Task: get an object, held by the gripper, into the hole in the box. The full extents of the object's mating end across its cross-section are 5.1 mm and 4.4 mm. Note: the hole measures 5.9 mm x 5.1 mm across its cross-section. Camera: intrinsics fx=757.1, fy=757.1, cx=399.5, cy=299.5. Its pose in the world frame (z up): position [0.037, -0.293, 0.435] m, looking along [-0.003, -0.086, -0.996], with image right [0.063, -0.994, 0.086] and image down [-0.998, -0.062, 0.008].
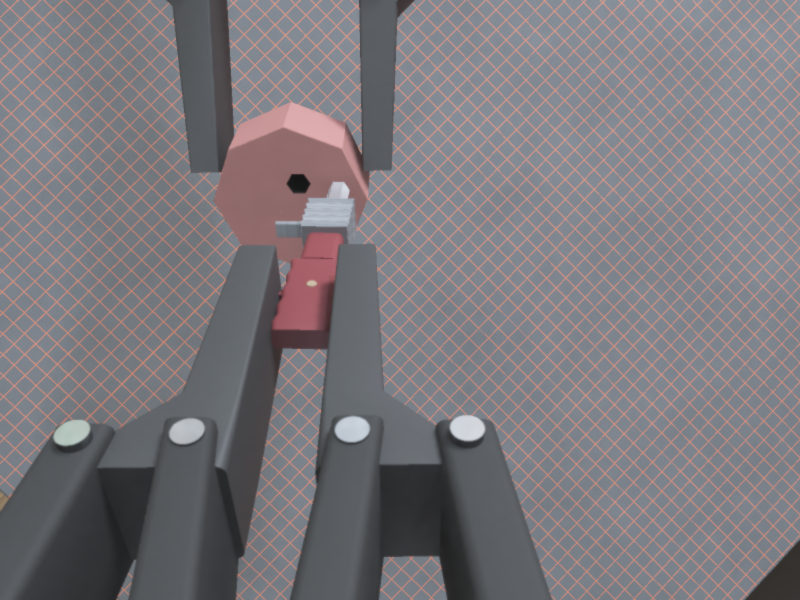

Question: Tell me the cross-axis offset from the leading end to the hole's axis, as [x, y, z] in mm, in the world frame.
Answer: [0.4, 9.8, -0.1]
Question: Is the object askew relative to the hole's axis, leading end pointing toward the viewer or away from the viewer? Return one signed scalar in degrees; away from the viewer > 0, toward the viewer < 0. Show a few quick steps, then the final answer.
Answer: Leading end at (339, 189)
50 mm back along its center line: (308, 311)
If it were straight, that would be at (322, 309)
The difference has a component of 4.1 px away from the viewer
At about 4.38 px/mm, that's 4.1 / 4.38 = 0.9 mm
Its rear end leans asin(0.9 / 50) = 1° that way, so its leading end points toward the viewer
Answer: -1
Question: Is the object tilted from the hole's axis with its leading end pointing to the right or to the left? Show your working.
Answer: Leading end at (339, 189)
50 mm back along its center line: (308, 311)
If it were straight, that would be at (322, 309)
The difference has a component of 14.1 px to the left
At about 5.41 px/mm, that's 14.1 / 5.41 = 2.6 mm
Its rear end leans asin(2.6 / 50) = 3° that way, so its leading end points to the right
Answer: right
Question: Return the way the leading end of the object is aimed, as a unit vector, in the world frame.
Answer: [0.57, -0.08, -0.82]
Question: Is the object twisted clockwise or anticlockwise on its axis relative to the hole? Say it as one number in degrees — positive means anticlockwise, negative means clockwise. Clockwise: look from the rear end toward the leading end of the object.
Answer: 0
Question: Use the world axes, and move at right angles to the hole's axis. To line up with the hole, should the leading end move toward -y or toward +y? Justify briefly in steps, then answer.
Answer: Move to the right ≈ -9.7 mm, along [-0.12, -0.99, -0.05]
Move away from the viewer ≈ 1.0 mm, along [-0.82, 0.13, -0.56]
y: -9.7 × -0.99 + 1.0 × 0.13 = 9.7 mm
Answer: +y
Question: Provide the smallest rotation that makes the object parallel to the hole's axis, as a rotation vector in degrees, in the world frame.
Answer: [3, 1, 2]
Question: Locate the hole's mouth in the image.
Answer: (298, 183)
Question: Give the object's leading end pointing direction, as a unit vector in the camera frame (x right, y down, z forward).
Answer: [0.05, -0.57, 0.82]
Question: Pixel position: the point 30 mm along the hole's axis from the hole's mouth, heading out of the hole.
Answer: (283, 247)
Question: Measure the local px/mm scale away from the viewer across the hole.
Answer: 3.8
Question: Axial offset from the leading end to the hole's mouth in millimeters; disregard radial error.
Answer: 0.6 mm
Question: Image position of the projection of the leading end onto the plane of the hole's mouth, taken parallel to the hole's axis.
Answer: (339, 188)
